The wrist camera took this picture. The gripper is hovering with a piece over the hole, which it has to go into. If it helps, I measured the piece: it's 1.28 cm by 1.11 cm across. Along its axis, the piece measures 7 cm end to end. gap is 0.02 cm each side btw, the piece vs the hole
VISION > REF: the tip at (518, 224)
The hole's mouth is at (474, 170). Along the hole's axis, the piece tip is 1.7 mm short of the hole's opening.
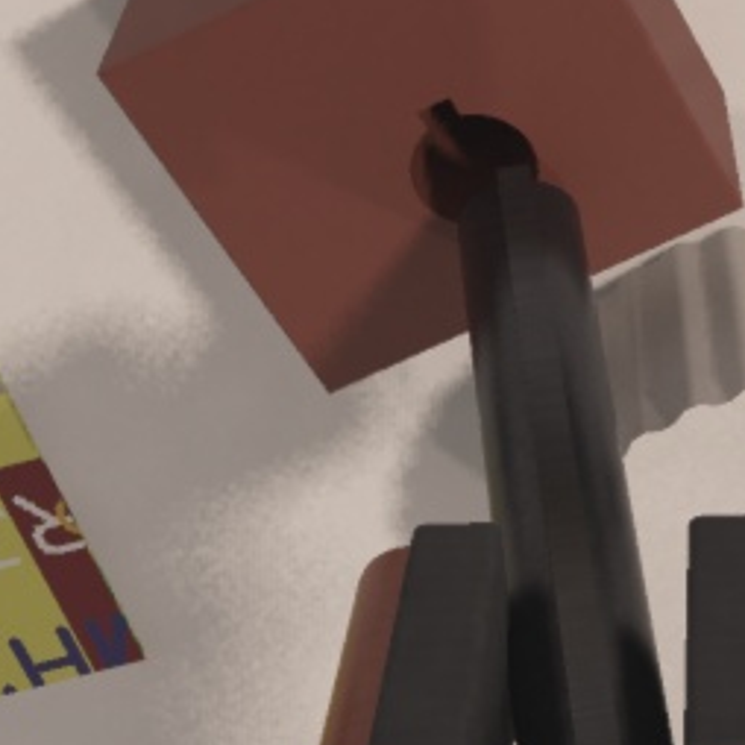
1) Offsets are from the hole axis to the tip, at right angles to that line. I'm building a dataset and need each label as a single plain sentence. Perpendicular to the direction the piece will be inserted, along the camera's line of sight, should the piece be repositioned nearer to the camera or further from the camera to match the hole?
It should be repositioned nearer to the camera.
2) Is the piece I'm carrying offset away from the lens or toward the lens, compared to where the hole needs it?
It's offset away from the lens.
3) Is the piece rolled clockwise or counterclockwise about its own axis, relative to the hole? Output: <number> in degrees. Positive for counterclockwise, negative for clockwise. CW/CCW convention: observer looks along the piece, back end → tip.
-23
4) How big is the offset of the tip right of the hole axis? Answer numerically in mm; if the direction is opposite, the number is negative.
4
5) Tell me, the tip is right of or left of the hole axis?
Right
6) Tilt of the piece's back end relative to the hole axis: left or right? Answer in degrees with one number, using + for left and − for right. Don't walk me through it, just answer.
-7
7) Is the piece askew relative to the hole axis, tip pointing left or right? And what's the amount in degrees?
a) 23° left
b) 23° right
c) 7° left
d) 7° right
c
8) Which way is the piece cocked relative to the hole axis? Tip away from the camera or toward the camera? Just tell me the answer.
Toward
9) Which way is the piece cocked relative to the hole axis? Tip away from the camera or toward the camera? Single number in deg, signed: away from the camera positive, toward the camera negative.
-14
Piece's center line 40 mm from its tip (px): (574, 601)
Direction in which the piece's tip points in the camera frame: [-0.20, -0.68, 0.71]
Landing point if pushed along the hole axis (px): (519, 214)
